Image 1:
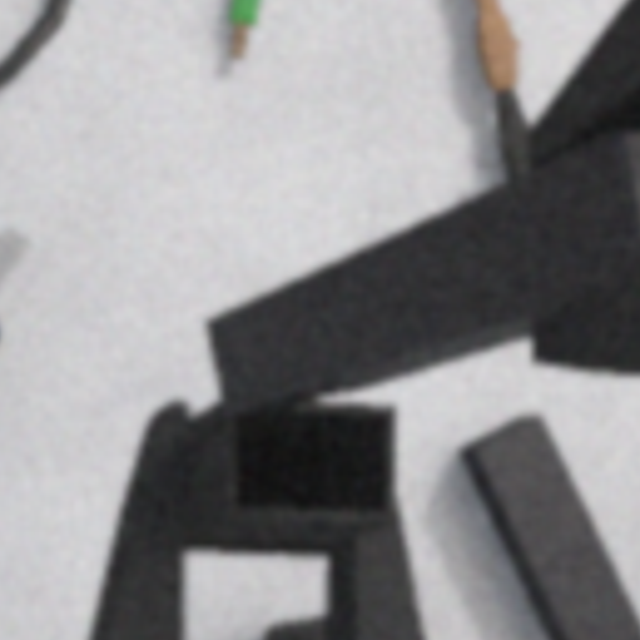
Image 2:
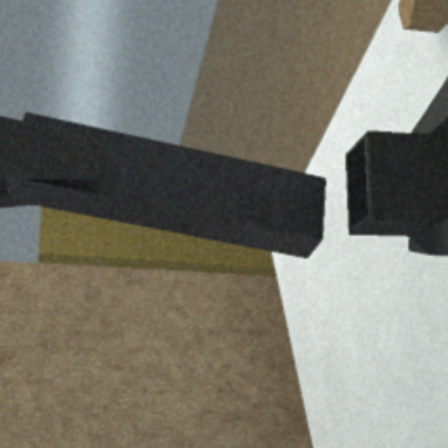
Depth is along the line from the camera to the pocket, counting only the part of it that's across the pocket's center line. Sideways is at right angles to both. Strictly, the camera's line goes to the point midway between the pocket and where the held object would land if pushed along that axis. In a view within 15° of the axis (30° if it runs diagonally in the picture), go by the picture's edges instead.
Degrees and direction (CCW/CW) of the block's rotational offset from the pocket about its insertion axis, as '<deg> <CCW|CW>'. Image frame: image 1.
14 CCW

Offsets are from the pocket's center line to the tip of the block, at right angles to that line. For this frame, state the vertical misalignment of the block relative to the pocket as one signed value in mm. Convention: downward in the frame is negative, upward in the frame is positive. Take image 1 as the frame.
+12 mm

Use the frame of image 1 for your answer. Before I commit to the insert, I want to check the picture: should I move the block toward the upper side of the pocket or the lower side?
Move it toward the lower side in the picture.

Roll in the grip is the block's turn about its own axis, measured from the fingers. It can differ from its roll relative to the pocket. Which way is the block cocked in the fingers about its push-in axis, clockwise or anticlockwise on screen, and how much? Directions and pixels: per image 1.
anticlockwise, 14°

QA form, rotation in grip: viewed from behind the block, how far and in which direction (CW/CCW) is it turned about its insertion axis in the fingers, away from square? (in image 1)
14° CCW

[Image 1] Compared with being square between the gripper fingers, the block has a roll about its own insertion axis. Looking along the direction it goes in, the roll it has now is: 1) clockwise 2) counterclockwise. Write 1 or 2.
2

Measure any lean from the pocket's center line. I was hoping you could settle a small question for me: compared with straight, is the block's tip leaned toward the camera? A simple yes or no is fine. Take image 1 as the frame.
Yes

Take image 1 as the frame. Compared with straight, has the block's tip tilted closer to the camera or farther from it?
Closer to the camera.

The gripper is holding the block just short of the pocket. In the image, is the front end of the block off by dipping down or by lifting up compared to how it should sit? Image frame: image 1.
up

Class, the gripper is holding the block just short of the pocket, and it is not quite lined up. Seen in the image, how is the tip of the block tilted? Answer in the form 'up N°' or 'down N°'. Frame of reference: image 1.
up 5°
